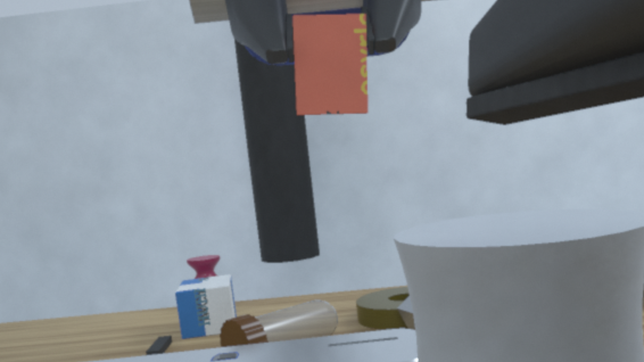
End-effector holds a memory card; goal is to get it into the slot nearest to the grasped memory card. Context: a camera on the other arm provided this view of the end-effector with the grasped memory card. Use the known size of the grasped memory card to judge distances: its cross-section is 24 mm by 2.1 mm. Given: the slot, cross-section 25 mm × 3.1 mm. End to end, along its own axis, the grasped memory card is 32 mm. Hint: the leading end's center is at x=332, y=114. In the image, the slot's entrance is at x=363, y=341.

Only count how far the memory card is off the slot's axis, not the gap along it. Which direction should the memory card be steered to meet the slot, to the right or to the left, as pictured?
It should be steered to the right.

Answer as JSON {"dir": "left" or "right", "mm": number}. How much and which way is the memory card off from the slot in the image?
{"dir": "left", "mm": 2.2}

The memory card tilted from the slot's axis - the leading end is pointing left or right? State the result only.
Left
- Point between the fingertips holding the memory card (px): x=331, y=51
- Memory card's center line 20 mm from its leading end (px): x=330, y=52
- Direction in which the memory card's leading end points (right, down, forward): [0.03, 0.99, 0.16]
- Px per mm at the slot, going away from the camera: 0.8
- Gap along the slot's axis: 80.0 mm
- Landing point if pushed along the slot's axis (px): x=357, y=342
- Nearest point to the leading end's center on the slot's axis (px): x=339, y=113
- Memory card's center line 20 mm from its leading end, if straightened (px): x=326, y=53
